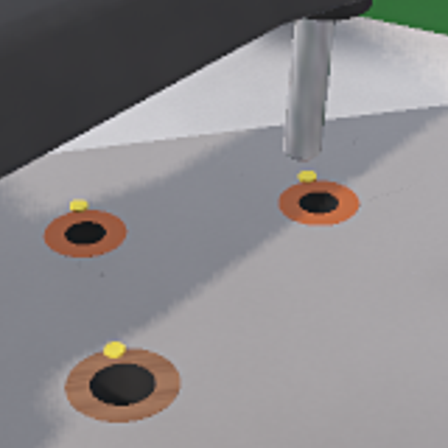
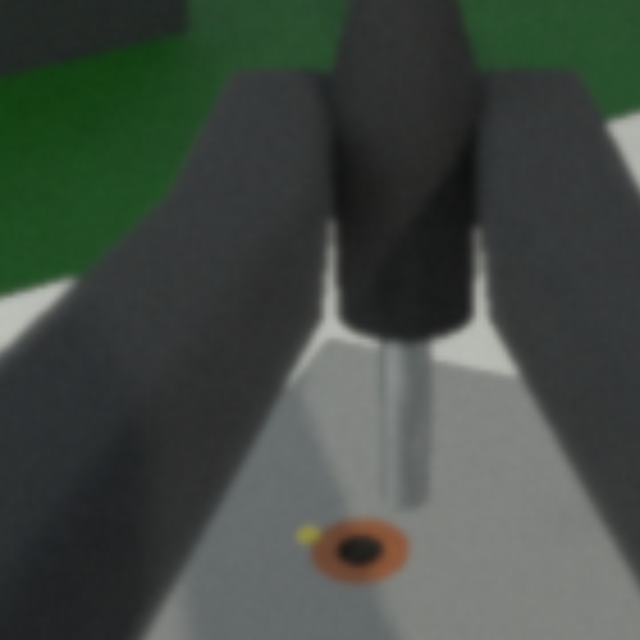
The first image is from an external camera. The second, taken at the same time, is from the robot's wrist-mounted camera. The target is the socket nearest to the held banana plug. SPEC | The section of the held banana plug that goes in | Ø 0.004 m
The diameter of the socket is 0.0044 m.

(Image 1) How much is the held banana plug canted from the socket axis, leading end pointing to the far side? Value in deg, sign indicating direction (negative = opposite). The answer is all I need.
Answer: -1.5
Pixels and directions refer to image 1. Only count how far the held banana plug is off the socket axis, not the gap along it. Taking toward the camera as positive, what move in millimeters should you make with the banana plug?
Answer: -6.9 mm
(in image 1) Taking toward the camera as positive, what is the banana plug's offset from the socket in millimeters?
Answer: 6.9 mm
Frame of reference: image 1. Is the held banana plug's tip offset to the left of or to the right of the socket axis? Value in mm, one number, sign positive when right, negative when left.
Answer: -1.9
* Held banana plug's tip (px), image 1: (301, 153)
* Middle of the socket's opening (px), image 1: (318, 203)
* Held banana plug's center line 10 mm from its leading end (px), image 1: (310, 67)
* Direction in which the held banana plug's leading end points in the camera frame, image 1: [-0.08, 0.91, 0.41]
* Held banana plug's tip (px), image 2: (406, 500)
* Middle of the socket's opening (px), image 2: (360, 550)
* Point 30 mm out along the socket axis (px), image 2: (341, 265)
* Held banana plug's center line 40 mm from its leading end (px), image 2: (404, 38)
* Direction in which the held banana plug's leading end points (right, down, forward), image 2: [0.01, 0.94, 0.33]
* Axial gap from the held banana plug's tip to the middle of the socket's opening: 10.5 mm
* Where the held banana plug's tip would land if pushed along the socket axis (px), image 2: (410, 592)
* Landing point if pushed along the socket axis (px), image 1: (301, 239)
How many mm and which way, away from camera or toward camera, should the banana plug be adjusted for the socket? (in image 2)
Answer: 5.8 mm away from the camera.
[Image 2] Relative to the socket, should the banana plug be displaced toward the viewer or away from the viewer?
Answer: Away from the viewer
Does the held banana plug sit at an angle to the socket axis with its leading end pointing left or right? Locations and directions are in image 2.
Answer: Left
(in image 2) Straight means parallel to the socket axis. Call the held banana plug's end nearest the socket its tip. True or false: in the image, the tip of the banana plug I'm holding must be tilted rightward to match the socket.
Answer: True
